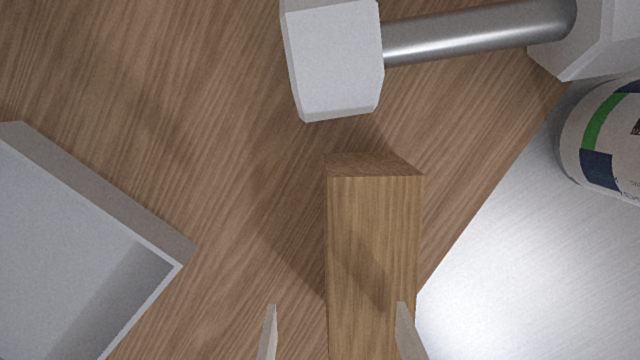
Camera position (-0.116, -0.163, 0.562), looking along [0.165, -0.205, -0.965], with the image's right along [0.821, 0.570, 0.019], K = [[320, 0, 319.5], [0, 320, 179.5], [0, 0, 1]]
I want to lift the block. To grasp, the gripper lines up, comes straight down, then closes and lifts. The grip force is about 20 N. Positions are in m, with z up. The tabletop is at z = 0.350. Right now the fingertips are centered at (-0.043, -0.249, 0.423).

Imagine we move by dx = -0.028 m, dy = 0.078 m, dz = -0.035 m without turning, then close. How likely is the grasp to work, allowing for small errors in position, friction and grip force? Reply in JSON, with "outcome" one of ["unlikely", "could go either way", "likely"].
{"outcome": "likely"}

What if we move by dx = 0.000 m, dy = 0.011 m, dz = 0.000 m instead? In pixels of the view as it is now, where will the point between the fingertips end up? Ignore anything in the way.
(348, 305)

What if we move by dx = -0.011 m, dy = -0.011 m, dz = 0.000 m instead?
(306, 326)

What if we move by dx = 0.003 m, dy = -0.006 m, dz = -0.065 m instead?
(328, 265)

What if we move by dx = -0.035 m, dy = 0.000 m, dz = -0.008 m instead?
(280, 277)

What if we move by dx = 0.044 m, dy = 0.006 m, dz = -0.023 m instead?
(399, 322)

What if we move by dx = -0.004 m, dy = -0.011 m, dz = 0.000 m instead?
(318, 332)

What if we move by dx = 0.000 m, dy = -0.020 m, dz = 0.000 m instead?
(314, 346)
